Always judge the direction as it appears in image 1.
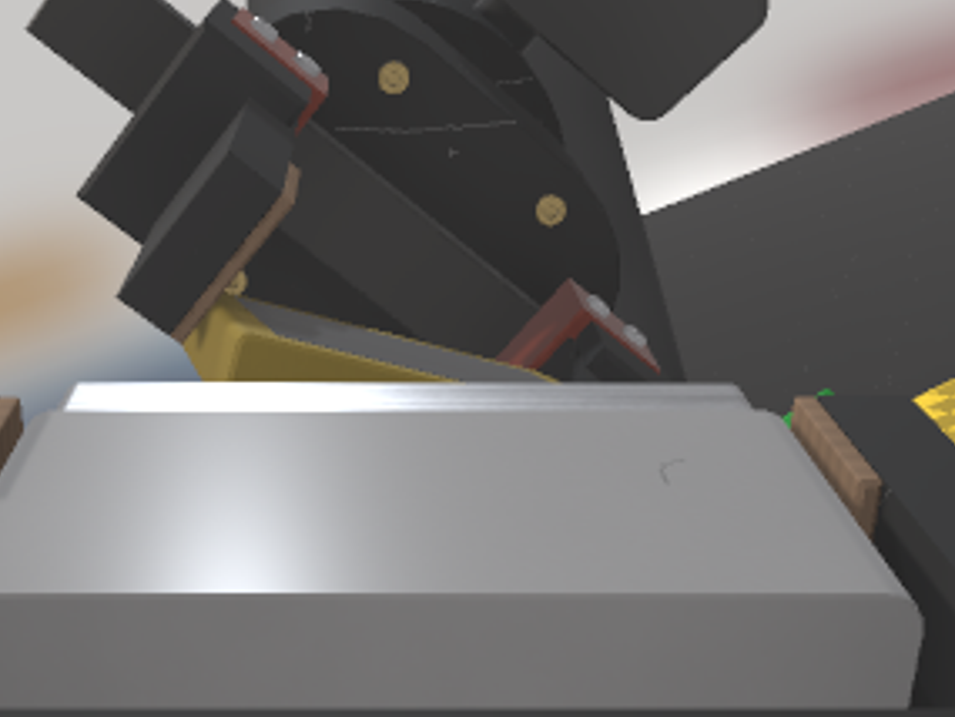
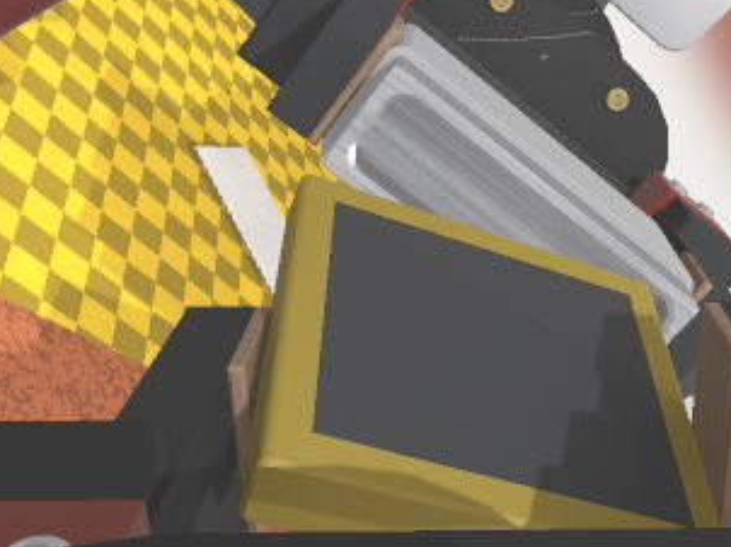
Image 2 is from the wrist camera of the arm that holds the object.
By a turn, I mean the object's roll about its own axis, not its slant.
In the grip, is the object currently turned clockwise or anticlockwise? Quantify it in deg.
anticlockwise, 23 degrees
